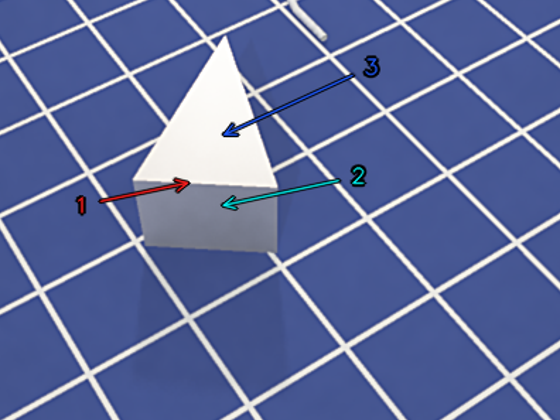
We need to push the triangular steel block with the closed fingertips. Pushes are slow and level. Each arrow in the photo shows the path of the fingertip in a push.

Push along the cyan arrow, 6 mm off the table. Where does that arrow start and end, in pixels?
From (338, 180) to (223, 205)

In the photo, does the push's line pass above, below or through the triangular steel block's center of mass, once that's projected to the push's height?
Below it

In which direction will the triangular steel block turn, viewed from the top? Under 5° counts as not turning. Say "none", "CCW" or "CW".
CW
